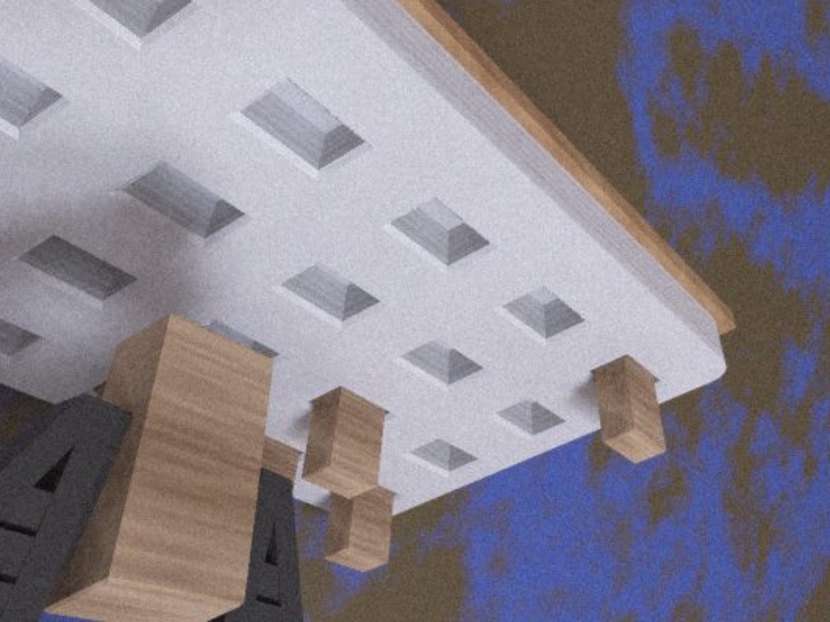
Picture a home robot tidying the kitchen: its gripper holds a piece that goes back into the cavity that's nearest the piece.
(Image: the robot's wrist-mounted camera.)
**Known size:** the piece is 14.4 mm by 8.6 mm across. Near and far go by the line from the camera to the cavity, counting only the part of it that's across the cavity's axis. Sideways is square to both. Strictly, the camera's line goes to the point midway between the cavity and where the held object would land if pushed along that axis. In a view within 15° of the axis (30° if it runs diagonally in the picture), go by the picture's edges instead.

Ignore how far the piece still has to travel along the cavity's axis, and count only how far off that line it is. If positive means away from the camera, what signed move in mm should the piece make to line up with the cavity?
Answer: +3.3 mm

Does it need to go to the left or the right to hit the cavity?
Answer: right

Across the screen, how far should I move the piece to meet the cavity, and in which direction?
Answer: 5.5 mm to the right

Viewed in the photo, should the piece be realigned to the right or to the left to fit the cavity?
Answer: Right

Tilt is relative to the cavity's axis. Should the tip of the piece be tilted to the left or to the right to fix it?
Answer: The tip should be tilted to the right.
